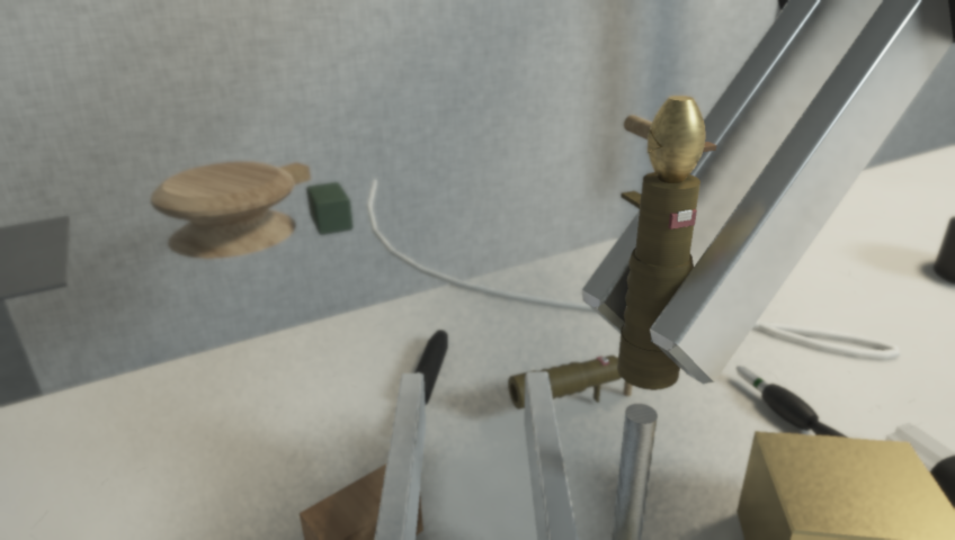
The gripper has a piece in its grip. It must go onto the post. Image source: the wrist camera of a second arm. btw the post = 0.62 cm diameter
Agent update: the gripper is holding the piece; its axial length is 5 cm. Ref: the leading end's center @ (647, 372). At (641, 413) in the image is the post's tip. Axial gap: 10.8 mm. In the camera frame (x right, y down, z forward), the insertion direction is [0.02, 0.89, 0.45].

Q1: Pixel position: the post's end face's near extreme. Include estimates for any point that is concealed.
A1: (640, 423)

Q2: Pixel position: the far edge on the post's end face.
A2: (642, 403)

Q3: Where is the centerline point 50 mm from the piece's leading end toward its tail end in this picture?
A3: (680, 100)

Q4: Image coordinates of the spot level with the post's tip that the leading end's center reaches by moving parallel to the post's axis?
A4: (642, 418)

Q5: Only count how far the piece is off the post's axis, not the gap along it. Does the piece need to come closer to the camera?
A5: No.

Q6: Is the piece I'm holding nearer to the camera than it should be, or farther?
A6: It's nearer than it should be.
